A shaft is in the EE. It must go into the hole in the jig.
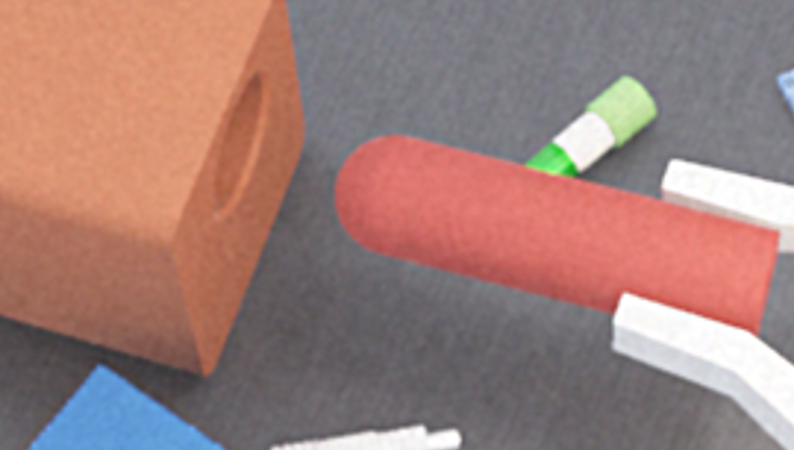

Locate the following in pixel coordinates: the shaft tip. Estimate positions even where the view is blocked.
(338, 181)

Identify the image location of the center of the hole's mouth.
(241, 144)

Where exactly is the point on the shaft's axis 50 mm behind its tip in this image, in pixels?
(567, 239)

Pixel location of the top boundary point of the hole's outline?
(262, 75)

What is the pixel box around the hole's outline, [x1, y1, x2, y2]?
[215, 75, 267, 213]

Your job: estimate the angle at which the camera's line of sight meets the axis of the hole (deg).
76°

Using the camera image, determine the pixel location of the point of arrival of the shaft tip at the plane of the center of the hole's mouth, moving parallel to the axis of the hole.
(241, 153)

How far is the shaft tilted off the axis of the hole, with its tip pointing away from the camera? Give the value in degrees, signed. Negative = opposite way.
-1

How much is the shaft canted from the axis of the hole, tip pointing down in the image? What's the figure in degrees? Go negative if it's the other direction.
2

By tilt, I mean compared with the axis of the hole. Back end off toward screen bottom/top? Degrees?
Toward screen top, 2°

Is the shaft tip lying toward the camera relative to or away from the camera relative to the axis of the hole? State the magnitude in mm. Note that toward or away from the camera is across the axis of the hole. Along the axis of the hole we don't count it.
Hard to tell from this view: somewhere between 0.0 mm and 12.0 mm away. A closer look or another angle would help.
